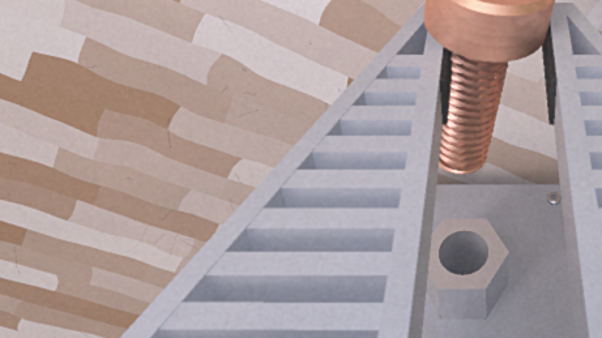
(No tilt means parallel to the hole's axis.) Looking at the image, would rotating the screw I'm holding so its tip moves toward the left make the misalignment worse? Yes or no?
Yes

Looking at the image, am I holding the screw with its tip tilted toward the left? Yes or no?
Yes

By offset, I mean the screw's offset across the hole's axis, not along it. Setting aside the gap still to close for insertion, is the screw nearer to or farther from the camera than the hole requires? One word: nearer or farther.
nearer

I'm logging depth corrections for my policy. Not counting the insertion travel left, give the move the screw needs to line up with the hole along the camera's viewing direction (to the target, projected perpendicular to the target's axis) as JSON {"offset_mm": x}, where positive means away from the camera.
{"offset_mm": 5.4}

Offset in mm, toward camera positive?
5.4 mm

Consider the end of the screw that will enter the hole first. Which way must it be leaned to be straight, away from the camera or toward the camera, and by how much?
Away from the camera, 2°

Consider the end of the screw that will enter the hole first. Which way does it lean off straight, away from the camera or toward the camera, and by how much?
Toward the camera, 2°
